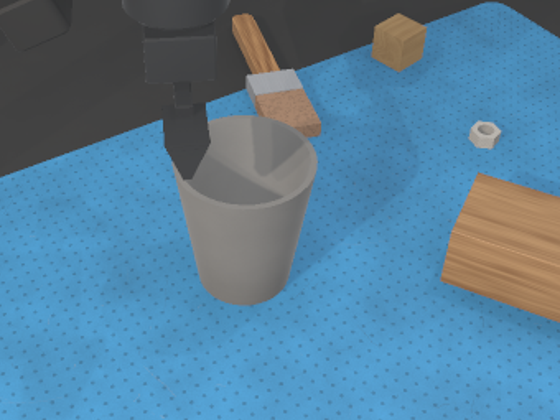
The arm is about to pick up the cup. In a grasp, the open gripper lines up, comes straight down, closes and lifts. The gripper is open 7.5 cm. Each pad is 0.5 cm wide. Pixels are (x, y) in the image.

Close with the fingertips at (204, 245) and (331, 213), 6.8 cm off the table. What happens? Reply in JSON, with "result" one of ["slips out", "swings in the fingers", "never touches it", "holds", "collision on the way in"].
{"result": "slips out"}
